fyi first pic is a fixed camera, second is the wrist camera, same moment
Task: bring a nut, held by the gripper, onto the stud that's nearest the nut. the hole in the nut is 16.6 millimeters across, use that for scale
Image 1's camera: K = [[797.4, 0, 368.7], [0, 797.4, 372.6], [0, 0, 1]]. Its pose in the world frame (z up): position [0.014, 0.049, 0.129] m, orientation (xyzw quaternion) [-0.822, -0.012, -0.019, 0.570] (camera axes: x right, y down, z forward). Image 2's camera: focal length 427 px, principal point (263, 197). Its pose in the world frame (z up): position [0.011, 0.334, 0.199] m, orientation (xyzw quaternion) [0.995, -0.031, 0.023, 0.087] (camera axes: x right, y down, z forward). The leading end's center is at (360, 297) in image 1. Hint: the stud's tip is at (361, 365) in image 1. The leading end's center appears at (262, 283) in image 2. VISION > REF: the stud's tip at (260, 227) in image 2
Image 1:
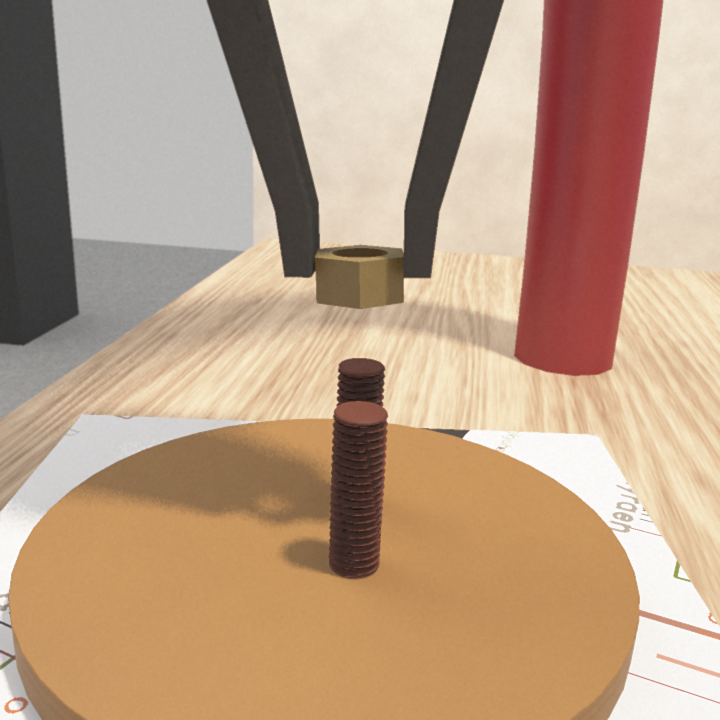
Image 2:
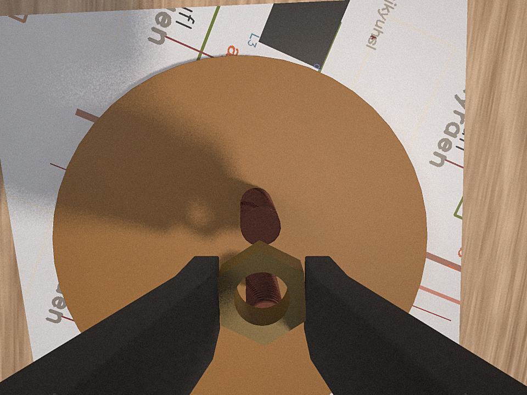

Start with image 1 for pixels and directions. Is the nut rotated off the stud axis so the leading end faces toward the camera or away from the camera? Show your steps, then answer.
If it were straight, the nut would be seen about 75° from end-on
It's seen about 77° from end-on
Its tail end leans 77 - 75 = 2° away from the camera, so its leading end points toward the camera
Answer: toward
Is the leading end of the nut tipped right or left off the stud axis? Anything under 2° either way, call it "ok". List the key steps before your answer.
Leading end at (360, 297)
10 mm back along its center line: (360, 264)
If it were straight, that would be at (361, 265)
The difference has a component of 1.7 px left
At about 3.37 px/mm, that's 1.7 / 3.37 = 0.5 mm
Its tail end leans asin(0.5 / 10) = 3° that way, so its leading end points right
Answer: right
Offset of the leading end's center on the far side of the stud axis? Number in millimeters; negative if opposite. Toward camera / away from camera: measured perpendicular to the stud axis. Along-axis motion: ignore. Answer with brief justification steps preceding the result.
Image 1: leading end at (360, 297), stud at (361, 365)
Image 2: leading end at (262, 283), stud at (260, 227)
Let g be the gap along the axis, d the offset away from image 1's camera, and s the offset to the right in image 1
s ≈ -1.4 mm
In image 1 it looks 20.3 mm out along the axis: 0.94 g + 0.34 d = 20.3
In image 2 it looks 18.4 mm out along the axis: 0.24 g - 0.96 d + 0.13 s = 18.4
Solving: g = 26.2 mm, d = -12.8 mm
Answer: -12.8
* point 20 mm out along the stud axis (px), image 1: (364, 306)
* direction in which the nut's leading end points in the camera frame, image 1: [0.00, 0.95, 0.32]
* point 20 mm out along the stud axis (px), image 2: (263, 241)
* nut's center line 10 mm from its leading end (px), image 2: (262, 294)
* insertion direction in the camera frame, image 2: [-0.05, -0.17, 0.98]
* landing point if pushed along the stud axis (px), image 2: (258, 258)
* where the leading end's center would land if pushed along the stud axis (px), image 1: (356, 378)
